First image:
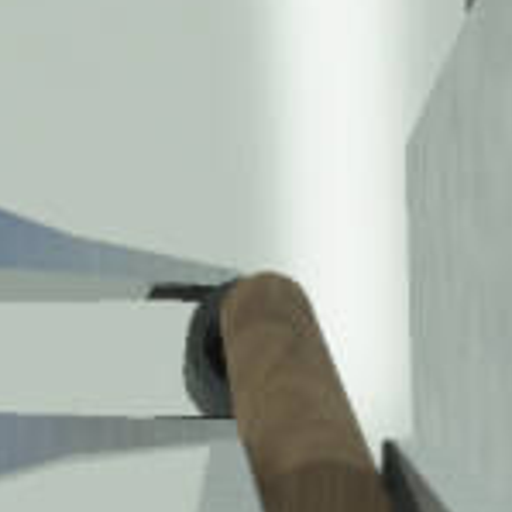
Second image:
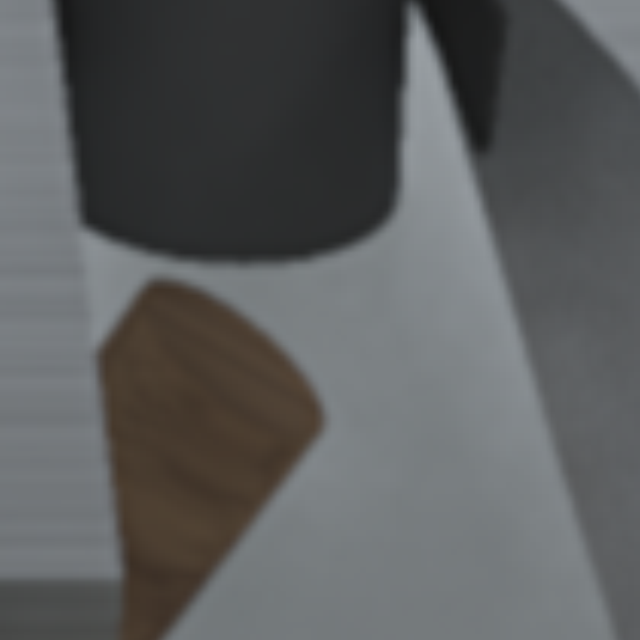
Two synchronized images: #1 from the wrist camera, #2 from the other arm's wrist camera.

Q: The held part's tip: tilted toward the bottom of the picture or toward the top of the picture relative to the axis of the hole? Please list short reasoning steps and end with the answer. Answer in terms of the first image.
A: Tip at (266, 316)
50 mm back along its center line: (298, 432)
If it were straight, that would be at (300, 244)
The difference has a component of 179.1 px toward the bottom of the picture
At about 6.72 px/mm, that's 179.1 / 6.72 = 26.7 mm
Its back end leans asin(26.7 / 50) = 32° that way, so its tip points toward the top of the picture
=> up
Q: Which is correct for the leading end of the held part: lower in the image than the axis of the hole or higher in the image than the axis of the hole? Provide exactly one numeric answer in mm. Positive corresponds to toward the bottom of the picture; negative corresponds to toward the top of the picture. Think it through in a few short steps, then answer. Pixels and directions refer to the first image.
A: Tip at (266, 316), hole at (253, 341)
Gap along the axis ≈ 16.3 mm
Pushed straight in, it lands at (258, 332)
Its miss has a component of 9.2 px toward the top of the picture
Scale that way ≈ 4.77 px/mm
Offset = 9.2 / 4.77 = 1.9 mm
=> -1.9
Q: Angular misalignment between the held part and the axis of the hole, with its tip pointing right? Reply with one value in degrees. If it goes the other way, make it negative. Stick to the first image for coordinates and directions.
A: 0
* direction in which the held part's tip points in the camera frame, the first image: [-0.04, -0.39, 0.92]
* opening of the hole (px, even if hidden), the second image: (217, 175)
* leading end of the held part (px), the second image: (232, 355)
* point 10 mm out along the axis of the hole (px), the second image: (213, 291)
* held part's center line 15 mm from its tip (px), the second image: (129, 495)
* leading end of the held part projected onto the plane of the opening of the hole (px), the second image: (239, 168)
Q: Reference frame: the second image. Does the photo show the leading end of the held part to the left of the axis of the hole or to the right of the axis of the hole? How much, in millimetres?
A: right, 1.7 mm
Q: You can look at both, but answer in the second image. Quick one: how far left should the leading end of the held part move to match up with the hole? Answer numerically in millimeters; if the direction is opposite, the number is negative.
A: 1.7
